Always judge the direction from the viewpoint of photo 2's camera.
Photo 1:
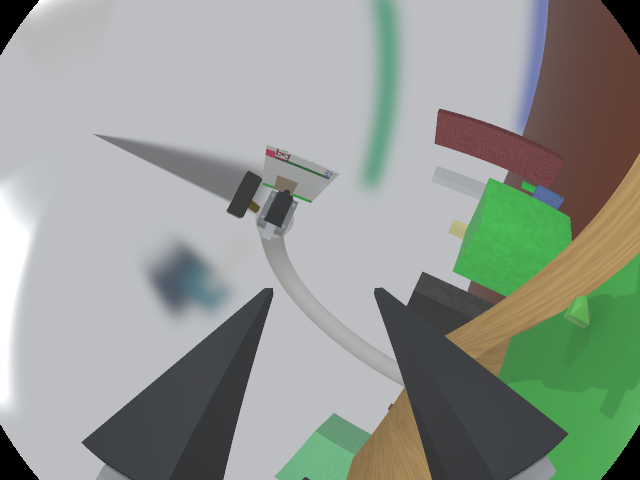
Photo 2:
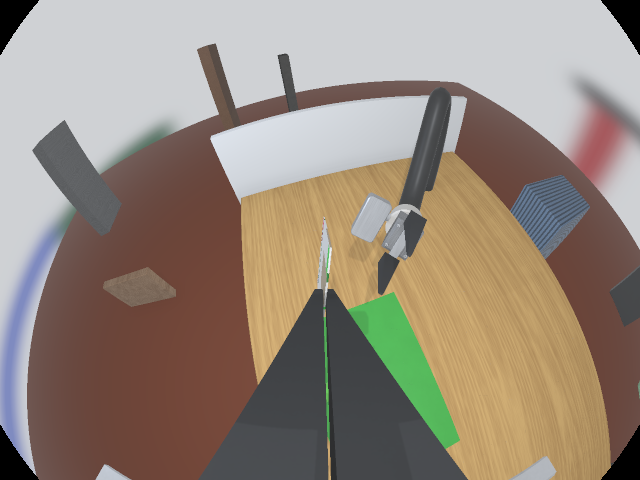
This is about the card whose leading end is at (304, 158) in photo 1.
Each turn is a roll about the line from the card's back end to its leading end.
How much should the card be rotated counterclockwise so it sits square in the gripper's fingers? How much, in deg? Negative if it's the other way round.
5
